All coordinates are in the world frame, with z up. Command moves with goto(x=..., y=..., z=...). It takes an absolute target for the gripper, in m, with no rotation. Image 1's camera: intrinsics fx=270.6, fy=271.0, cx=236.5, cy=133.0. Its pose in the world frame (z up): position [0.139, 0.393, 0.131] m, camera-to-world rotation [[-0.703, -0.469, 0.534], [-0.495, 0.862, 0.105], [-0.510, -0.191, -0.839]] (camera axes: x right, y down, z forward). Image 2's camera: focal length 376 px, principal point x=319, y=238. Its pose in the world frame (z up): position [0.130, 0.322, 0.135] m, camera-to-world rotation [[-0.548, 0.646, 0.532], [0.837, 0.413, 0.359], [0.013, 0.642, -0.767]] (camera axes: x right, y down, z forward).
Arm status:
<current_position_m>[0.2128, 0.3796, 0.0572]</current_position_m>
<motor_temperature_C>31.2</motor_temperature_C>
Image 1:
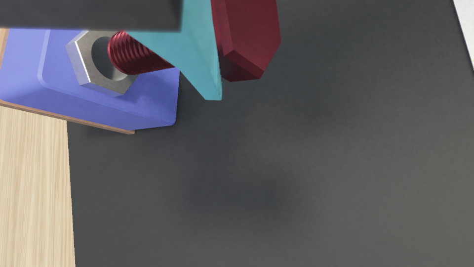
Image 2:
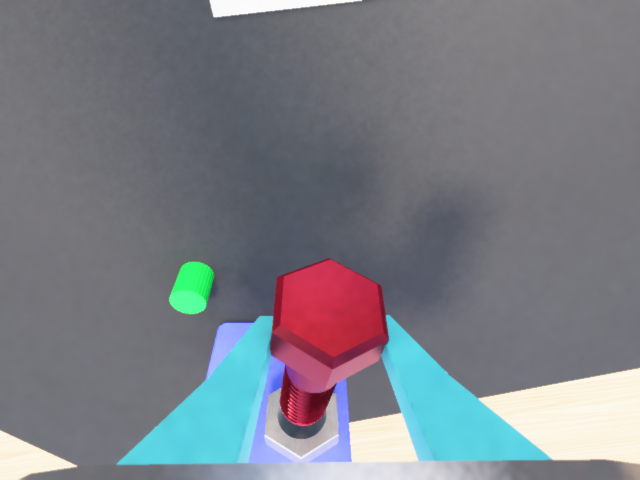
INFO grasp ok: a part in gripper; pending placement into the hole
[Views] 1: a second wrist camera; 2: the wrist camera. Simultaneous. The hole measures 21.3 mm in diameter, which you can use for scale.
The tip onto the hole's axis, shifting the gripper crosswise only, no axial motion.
goto(x=0.2132, y=0.3789, z=0.0563)
